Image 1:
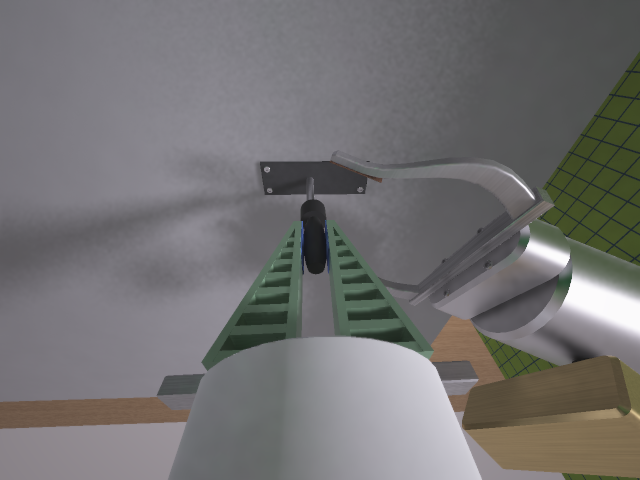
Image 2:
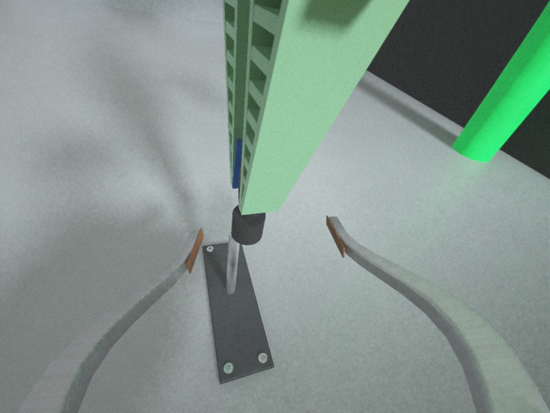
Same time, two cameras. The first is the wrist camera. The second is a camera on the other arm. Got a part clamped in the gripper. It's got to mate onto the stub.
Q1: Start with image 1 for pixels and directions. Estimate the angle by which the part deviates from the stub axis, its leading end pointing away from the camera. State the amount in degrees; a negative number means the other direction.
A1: 0
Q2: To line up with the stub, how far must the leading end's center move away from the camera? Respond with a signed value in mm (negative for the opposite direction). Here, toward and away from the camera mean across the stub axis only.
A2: +6.1
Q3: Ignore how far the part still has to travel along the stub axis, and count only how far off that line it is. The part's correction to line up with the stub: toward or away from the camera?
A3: Away
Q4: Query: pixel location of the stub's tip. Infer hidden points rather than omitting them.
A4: (310, 217)
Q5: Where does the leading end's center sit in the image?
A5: (312, 209)
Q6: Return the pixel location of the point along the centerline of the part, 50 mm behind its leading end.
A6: (315, 262)
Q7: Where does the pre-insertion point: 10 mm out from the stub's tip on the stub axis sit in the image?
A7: (310, 225)
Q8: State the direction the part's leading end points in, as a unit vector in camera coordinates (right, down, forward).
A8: [-0.05, -0.63, 0.77]
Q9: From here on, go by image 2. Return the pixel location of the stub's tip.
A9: (234, 233)
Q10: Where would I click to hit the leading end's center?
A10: (246, 233)
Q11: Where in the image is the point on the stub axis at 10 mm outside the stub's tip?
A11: (235, 220)
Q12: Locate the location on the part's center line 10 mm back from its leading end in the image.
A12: (248, 220)
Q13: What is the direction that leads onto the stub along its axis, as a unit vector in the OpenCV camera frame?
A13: [-0.15, 0.73, 0.66]
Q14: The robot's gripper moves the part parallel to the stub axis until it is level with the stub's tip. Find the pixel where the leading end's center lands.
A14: (246, 233)
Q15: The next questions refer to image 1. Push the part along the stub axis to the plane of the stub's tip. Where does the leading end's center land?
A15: (312, 209)
